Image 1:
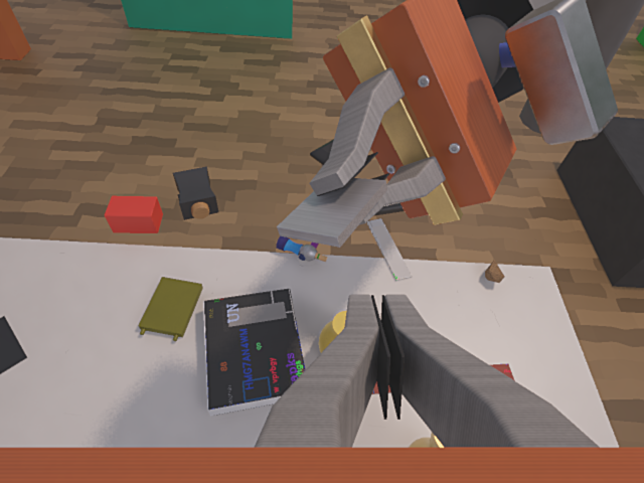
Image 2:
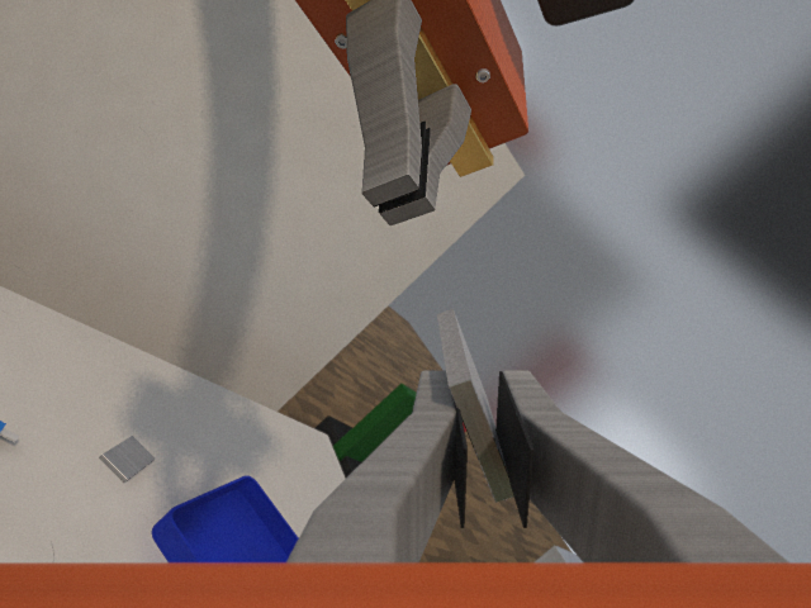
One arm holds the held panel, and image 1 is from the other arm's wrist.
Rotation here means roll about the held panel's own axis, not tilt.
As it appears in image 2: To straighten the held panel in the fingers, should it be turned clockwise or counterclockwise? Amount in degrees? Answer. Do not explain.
Clockwise, 21 deg

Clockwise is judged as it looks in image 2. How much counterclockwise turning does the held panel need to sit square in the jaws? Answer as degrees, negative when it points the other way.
-21
